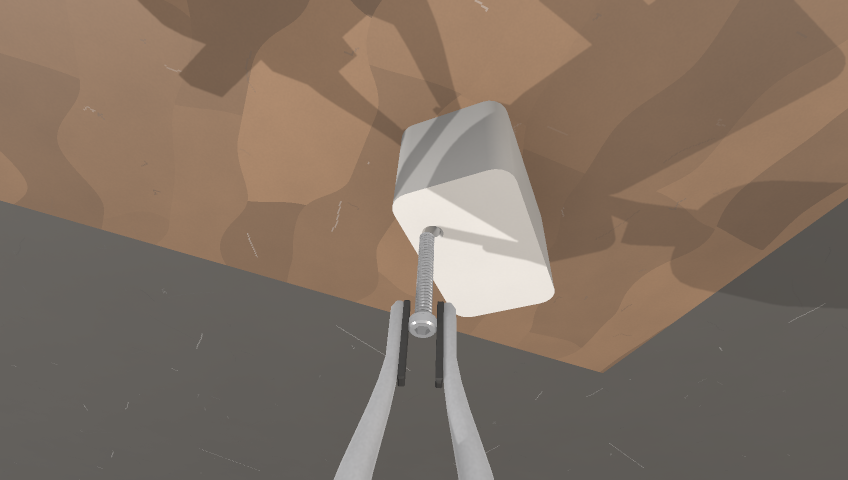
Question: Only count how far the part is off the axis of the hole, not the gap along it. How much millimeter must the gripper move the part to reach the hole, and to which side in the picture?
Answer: 1.8 mm to the right
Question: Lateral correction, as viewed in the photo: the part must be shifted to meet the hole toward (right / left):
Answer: Right
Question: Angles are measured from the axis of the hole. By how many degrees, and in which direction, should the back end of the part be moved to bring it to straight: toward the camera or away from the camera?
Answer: 2°, away from the camera
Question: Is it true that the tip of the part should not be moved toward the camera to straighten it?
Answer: No
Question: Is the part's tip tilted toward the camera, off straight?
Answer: No.
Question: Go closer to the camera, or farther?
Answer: Farther.
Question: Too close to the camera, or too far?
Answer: Too close.
